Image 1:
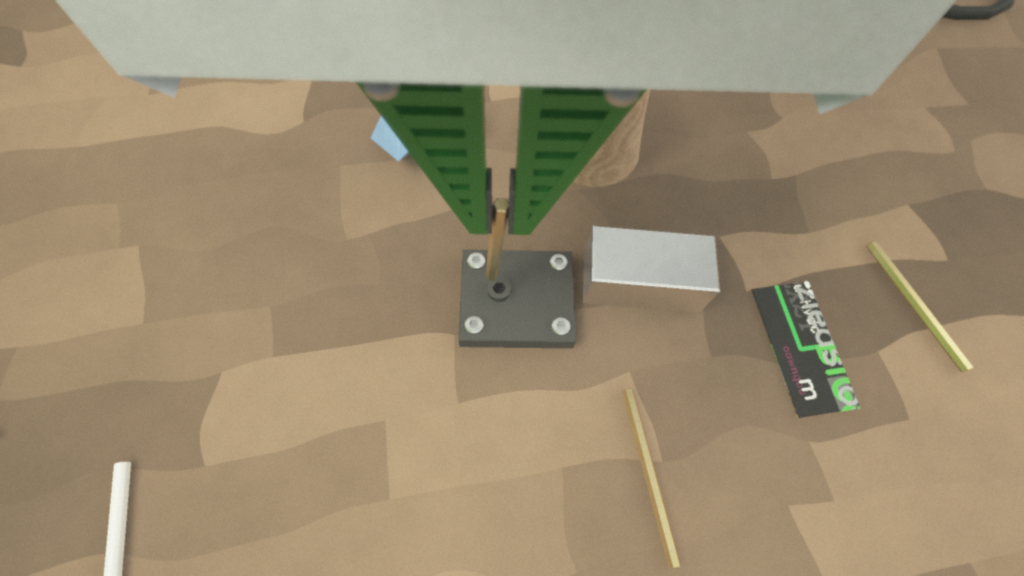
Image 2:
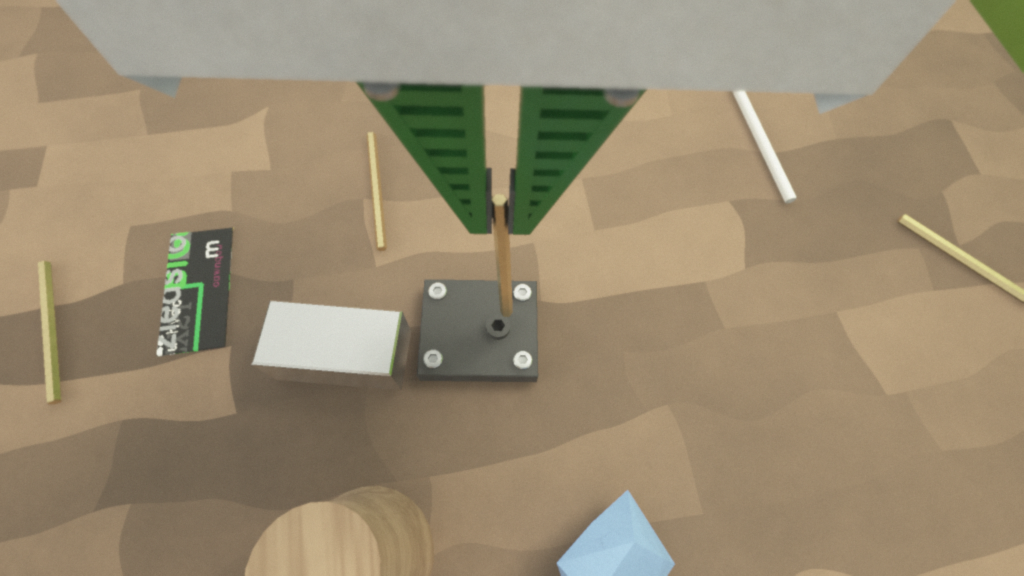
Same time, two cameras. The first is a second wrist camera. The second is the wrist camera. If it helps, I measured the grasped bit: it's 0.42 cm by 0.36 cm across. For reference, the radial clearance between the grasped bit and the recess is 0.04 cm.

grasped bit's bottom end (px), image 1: (491, 275)
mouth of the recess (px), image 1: (499, 287)
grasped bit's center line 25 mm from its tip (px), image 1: (494, 250)
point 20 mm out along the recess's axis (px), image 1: (499, 263)
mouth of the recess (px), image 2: (498, 325)
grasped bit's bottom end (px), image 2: (506, 312)
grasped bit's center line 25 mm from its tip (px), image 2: (503, 272)
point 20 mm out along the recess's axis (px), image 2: (498, 304)
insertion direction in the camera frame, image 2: [-0.03, 0.40, 0.92]
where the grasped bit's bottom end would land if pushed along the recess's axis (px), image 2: (505, 324)
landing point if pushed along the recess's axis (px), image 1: (491, 289)
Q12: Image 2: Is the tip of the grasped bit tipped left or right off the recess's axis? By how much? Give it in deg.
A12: 3° right
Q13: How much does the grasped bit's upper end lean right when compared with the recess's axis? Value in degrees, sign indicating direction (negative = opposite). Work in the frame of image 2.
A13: -3
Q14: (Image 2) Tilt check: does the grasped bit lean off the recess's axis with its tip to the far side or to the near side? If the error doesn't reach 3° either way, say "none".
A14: near side
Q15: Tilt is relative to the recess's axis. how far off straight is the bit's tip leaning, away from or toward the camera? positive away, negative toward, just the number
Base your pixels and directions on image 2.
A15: -7°
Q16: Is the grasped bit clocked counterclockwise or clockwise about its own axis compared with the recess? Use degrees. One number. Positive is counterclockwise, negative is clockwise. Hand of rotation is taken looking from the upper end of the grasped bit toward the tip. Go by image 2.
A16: 0
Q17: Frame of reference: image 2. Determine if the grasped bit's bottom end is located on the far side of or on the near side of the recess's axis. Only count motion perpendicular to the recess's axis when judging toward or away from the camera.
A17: far side
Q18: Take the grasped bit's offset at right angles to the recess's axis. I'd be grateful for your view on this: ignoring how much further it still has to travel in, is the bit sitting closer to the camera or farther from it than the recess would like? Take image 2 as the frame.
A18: farther
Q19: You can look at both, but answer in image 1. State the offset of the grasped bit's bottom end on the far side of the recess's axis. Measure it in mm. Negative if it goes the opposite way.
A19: -1
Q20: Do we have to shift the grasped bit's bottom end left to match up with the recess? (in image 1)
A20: no
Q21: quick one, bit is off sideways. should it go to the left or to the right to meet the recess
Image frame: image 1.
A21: to the right
